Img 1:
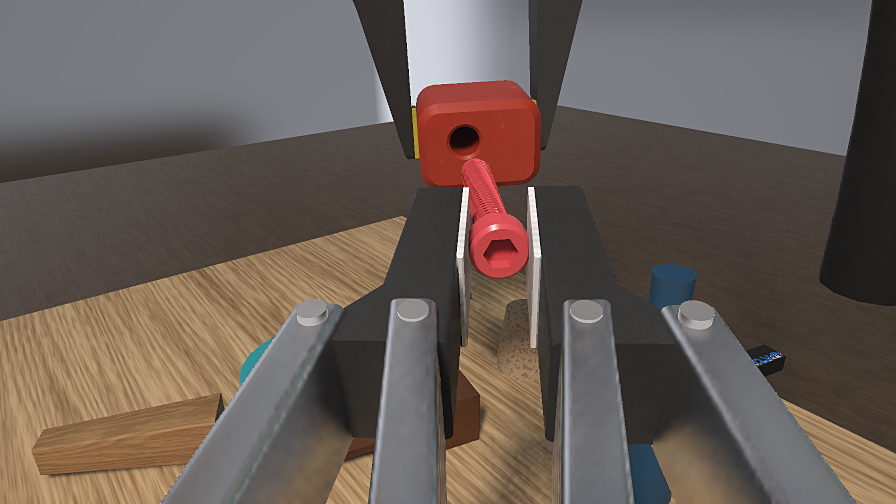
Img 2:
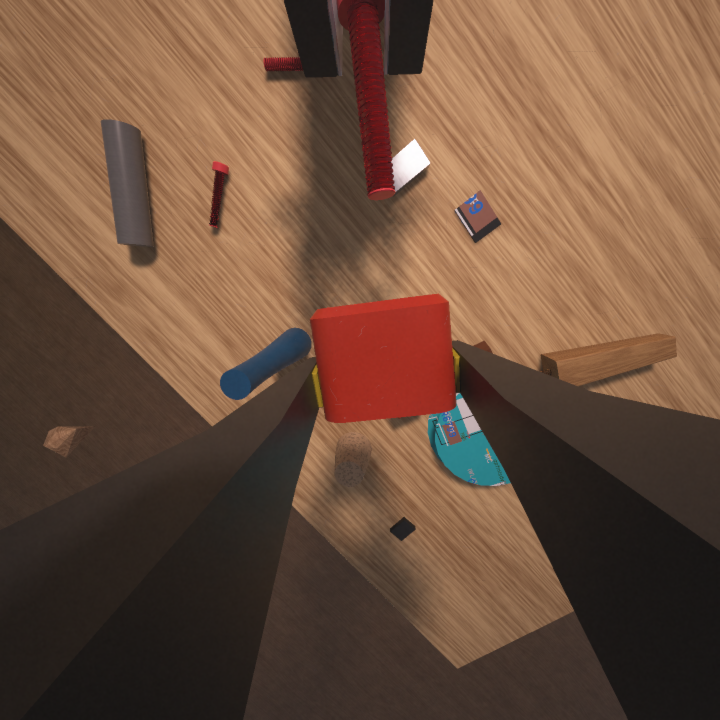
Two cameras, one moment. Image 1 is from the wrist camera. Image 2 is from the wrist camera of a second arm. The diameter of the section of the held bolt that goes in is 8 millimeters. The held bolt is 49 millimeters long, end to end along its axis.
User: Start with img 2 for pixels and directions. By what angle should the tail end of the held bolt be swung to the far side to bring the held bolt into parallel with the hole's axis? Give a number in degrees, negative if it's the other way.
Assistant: 0.0
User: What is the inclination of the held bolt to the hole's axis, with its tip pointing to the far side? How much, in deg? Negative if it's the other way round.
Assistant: 0.0
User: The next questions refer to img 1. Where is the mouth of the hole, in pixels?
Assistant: (464,142)
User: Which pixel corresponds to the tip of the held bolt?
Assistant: (475,171)
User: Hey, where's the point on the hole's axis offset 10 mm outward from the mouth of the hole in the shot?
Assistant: (467,151)
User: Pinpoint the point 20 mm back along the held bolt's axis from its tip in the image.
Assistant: (483,198)
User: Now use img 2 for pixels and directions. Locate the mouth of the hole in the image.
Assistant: (393,299)
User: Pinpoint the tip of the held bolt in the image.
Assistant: (381,195)
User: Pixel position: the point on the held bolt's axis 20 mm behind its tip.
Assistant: (373,115)
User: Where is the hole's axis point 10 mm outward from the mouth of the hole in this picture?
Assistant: (390,264)
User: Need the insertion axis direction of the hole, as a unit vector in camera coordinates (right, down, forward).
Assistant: [0.13, 0.98, 0.18]
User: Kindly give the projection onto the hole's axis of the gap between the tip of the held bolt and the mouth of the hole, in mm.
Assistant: 28.4
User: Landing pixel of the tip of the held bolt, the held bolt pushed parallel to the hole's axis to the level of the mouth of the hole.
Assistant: (392,299)
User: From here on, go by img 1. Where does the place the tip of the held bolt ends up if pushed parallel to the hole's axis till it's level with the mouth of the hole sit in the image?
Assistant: (466,142)
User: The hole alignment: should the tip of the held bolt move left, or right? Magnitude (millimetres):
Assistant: 0.4 mm left
